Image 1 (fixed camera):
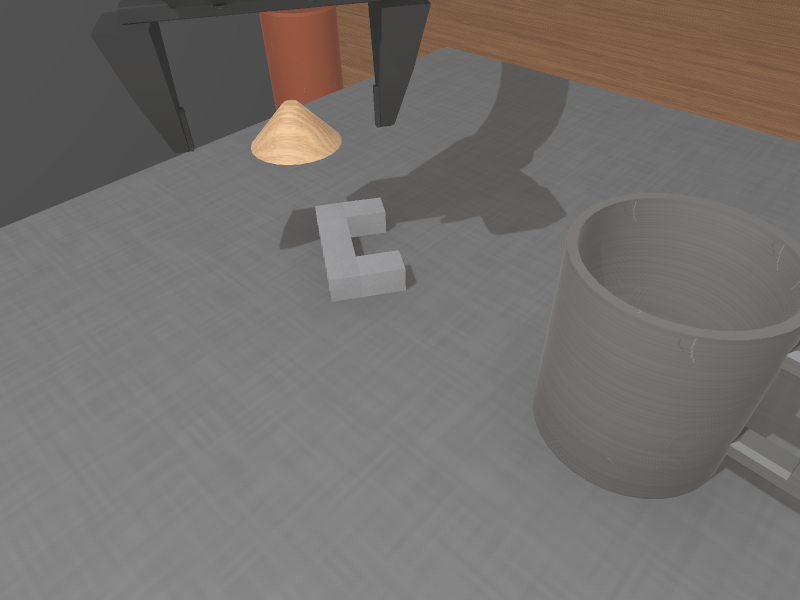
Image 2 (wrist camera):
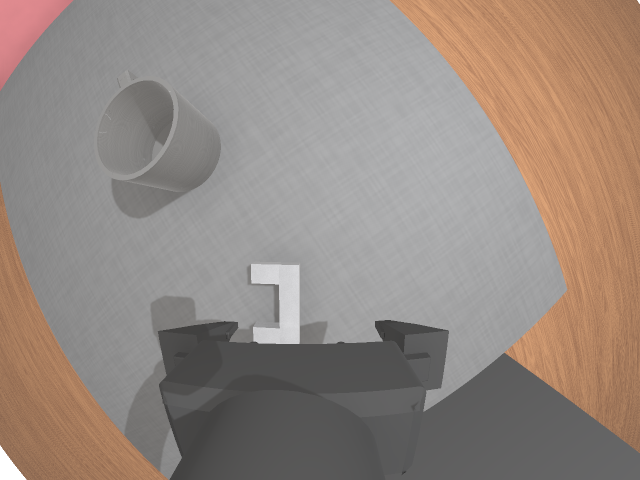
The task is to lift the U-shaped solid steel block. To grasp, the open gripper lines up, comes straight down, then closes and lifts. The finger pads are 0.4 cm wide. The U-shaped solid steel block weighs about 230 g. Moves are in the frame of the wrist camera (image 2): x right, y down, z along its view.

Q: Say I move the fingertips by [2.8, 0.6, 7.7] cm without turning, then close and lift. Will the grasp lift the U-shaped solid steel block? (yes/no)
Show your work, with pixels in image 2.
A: Open fingertips: [293, 307] and [388, 304]
Their height above the table: 0.5 cm
Way in: a finger hits the U-shaped solid steel block at [292, 311].
Answer: no

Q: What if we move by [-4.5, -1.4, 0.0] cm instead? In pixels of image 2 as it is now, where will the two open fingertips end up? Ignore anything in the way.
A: [173, 299] and [300, 303]

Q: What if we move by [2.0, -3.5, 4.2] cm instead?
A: [278, 263] and [391, 261]
